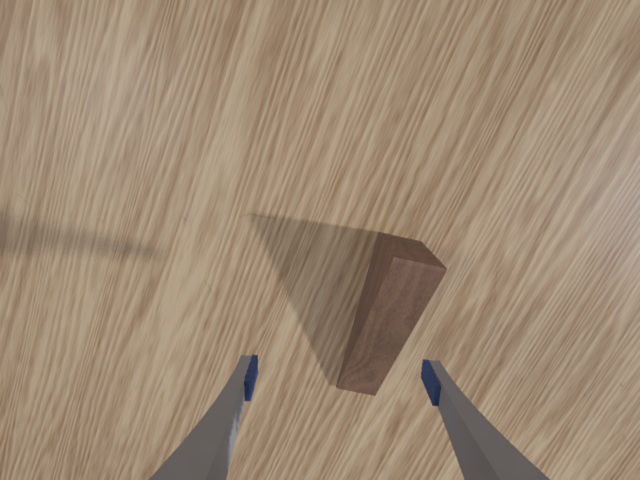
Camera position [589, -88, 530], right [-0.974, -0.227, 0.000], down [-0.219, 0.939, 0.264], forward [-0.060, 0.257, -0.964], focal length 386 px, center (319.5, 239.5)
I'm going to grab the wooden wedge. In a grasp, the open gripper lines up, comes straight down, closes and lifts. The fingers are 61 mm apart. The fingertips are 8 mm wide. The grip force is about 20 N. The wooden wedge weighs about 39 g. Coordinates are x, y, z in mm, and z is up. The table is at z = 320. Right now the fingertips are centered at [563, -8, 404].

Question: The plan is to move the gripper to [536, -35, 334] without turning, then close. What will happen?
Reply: It's held firmly, and lifts cleanly.

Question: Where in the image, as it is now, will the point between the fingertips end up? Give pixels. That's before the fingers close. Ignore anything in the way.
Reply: [394, 257]
